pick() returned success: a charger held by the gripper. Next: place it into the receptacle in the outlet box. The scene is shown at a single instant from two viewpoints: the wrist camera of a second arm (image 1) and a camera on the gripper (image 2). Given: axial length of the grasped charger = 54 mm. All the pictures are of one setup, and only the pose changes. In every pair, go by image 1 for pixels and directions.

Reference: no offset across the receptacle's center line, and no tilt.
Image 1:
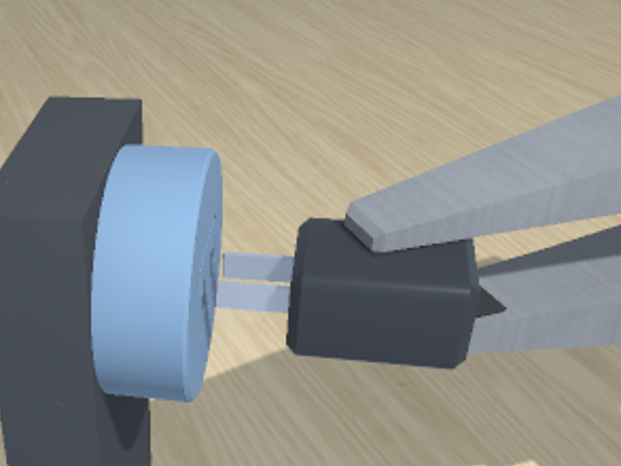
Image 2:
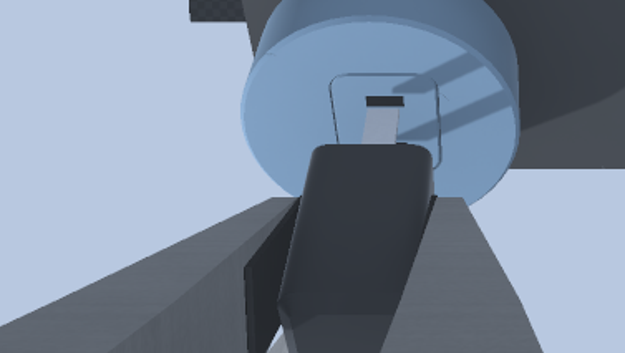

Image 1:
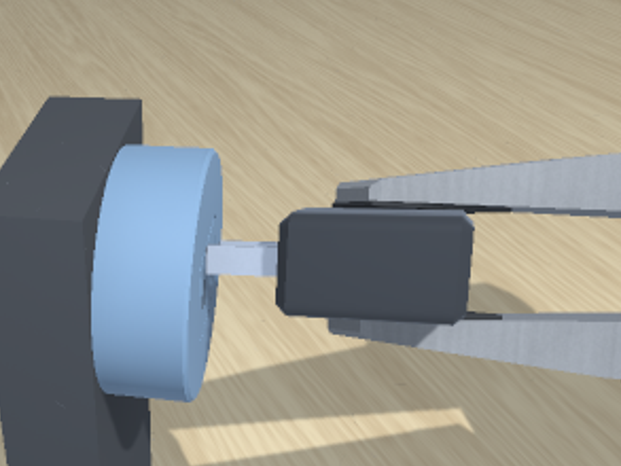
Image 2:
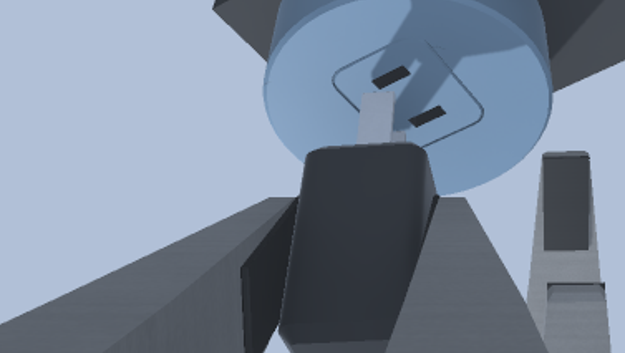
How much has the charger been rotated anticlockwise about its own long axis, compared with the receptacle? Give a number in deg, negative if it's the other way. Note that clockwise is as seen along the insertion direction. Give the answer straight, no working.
-25
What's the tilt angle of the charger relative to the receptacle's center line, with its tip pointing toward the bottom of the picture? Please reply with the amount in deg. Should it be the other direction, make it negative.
2
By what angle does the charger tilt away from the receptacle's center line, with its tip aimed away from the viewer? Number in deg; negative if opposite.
7
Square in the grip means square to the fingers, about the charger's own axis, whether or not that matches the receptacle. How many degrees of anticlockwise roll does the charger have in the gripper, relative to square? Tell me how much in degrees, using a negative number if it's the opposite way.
5
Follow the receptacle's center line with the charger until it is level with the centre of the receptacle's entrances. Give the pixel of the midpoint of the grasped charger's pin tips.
(208, 256)
